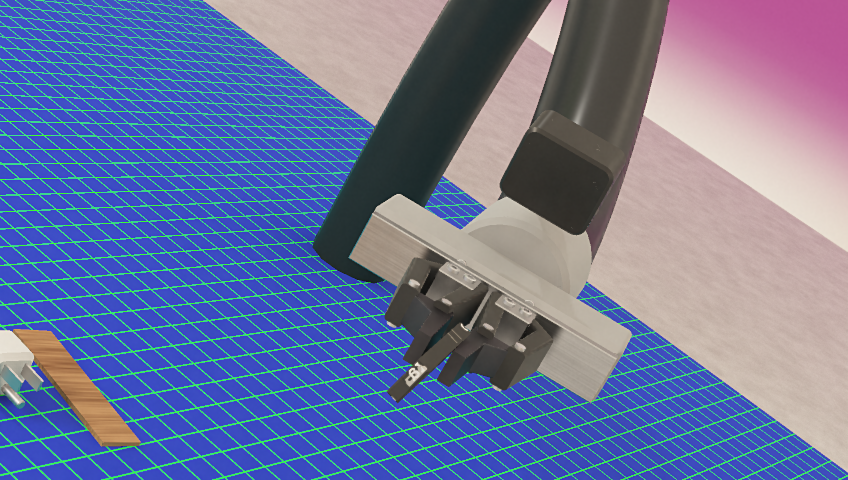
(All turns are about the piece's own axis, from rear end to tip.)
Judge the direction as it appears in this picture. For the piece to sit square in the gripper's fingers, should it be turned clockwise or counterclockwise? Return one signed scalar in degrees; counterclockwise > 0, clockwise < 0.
15
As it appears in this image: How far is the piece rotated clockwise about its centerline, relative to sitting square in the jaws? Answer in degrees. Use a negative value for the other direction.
15
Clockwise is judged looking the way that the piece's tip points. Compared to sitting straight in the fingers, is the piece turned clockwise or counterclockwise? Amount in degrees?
15 degrees counterclockwise
